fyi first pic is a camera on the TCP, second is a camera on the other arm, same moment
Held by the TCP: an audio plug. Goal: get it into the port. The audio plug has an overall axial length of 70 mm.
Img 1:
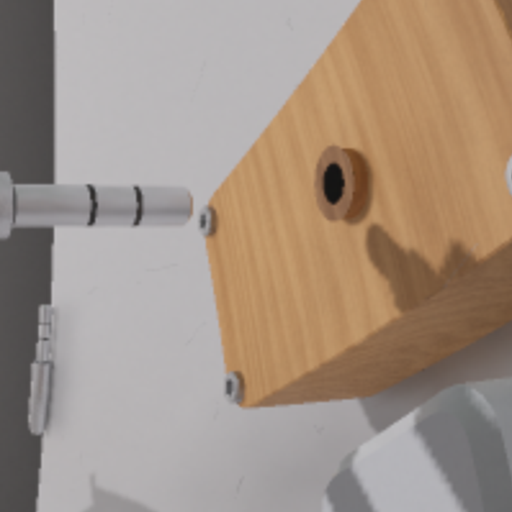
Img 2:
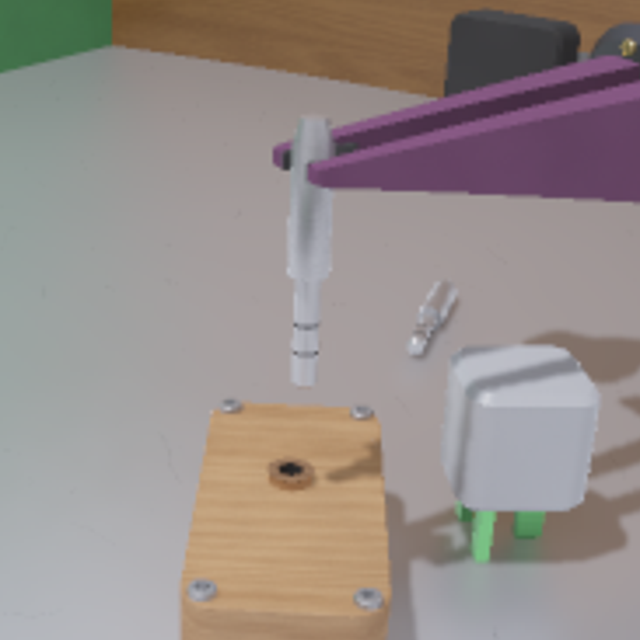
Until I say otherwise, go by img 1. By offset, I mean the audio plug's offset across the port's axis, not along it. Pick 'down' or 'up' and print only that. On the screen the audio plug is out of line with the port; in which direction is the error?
down
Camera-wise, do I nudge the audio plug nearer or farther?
nearer
